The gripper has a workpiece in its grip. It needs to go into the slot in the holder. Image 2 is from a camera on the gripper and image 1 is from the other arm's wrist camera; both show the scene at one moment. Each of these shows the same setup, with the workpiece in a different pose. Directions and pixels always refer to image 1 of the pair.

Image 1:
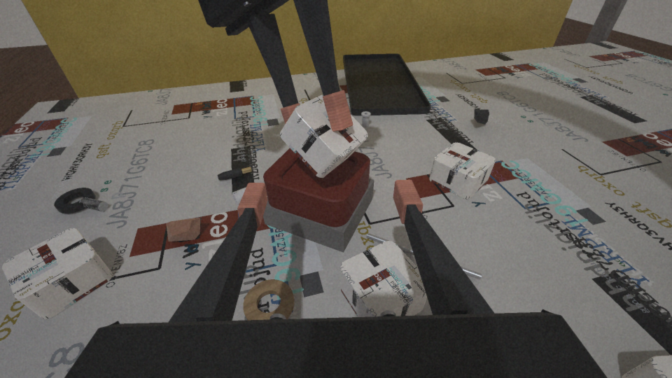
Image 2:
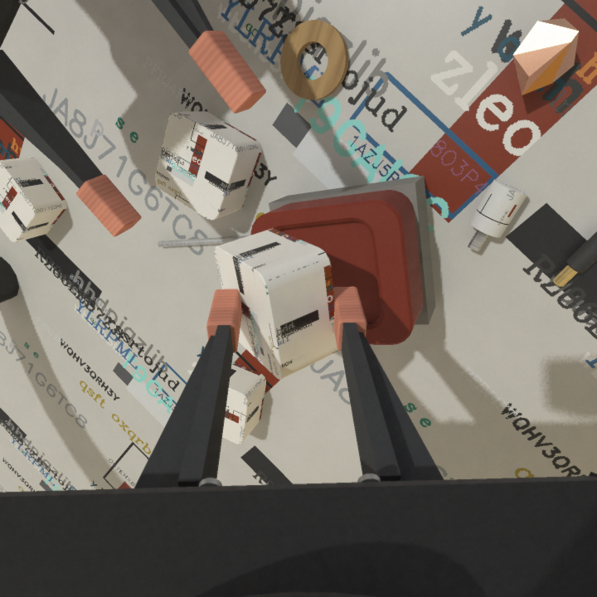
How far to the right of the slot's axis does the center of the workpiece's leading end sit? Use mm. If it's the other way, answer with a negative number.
-1.6
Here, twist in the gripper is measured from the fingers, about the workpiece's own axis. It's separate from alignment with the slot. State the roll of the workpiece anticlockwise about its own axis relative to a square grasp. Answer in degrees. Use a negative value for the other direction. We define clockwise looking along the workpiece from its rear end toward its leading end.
13.3
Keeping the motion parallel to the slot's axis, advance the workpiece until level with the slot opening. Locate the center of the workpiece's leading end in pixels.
(317, 169)
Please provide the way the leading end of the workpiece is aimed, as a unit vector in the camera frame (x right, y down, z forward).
[-0.52, 0.49, 0.70]

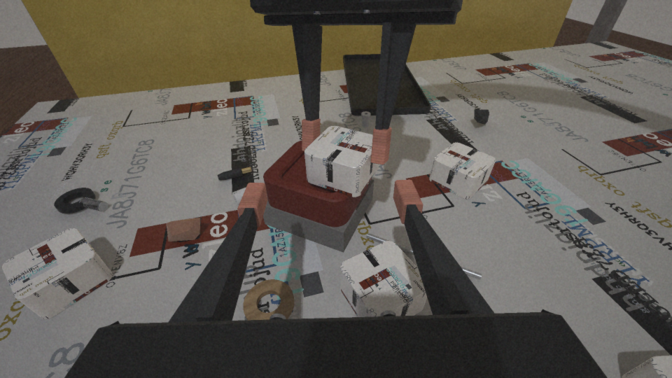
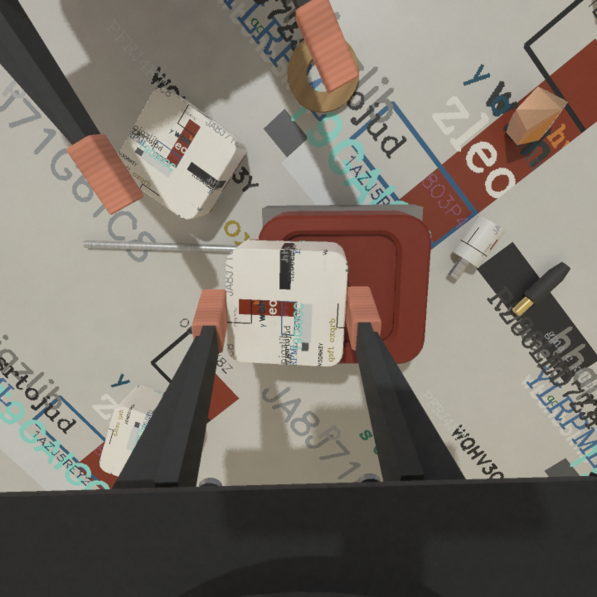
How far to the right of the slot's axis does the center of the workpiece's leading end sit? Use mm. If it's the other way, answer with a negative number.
20.2
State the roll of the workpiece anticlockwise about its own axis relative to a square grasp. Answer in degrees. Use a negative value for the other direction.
-2.4
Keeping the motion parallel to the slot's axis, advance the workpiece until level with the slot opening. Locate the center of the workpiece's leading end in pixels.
(343, 173)
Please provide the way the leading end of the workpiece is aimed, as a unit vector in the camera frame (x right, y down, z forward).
[0.01, 0.76, 0.65]

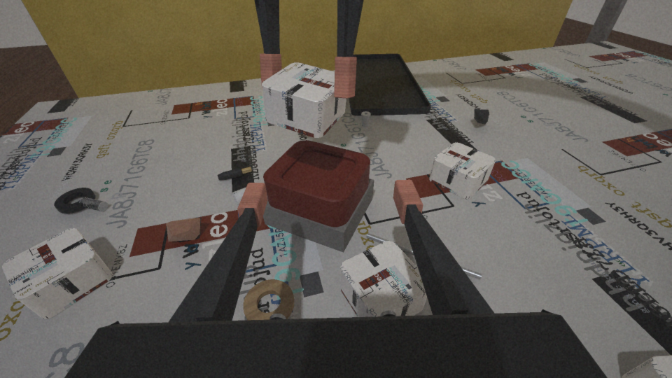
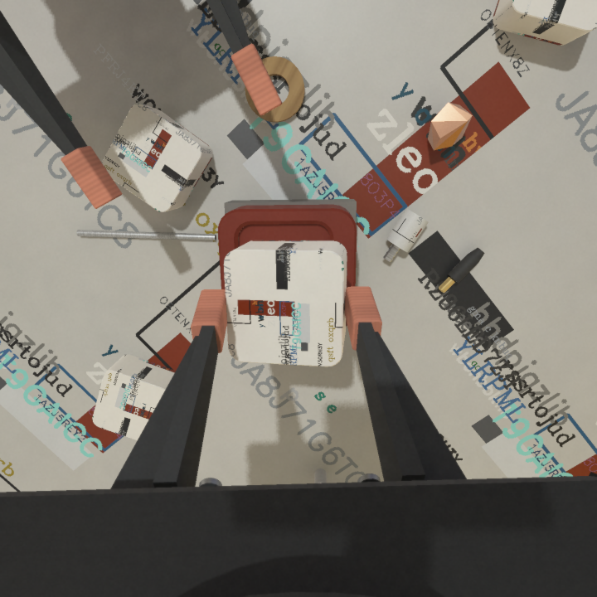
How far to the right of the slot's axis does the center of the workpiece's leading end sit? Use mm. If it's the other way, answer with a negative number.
-7.5
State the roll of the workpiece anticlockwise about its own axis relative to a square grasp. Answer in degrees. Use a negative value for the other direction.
-0.2
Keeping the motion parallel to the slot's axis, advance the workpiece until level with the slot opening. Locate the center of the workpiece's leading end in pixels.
(310, 165)
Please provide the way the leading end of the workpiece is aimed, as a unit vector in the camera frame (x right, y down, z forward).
[-0.07, 0.72, 0.69]

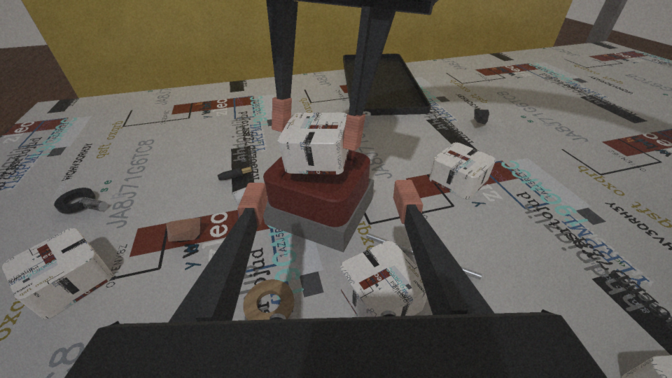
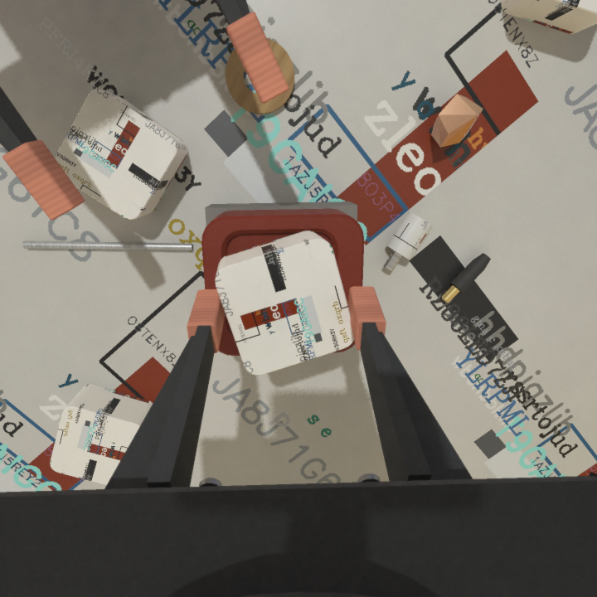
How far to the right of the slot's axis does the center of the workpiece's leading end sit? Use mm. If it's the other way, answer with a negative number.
-0.1
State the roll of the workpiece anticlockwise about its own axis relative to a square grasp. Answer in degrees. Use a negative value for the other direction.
15.5
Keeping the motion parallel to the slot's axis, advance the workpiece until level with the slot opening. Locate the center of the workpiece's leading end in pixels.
(319, 167)
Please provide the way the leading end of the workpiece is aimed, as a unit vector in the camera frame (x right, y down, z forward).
[0.09, 0.76, 0.64]

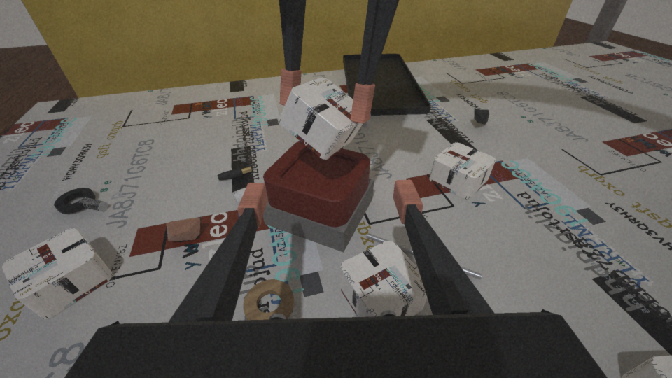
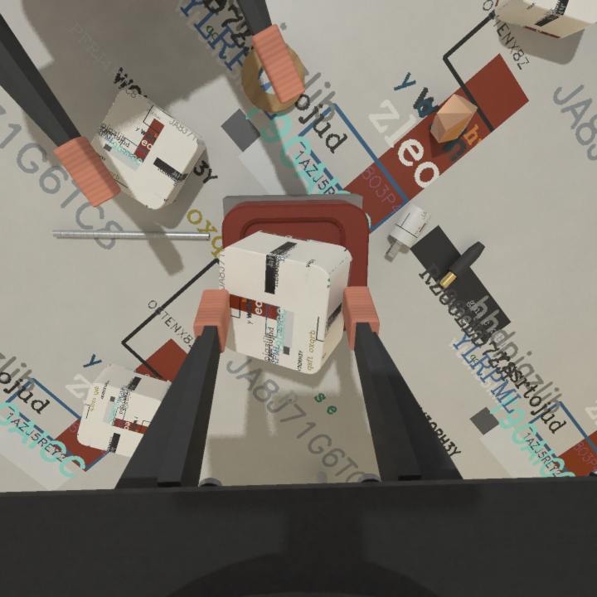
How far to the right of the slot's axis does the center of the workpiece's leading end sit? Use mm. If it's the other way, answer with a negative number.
-0.2
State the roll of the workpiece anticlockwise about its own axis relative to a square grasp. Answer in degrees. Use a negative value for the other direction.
-4.9
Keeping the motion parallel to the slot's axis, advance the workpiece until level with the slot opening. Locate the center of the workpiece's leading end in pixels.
(319, 167)
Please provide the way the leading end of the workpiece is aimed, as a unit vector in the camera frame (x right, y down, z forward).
[-0.44, 0.61, 0.66]
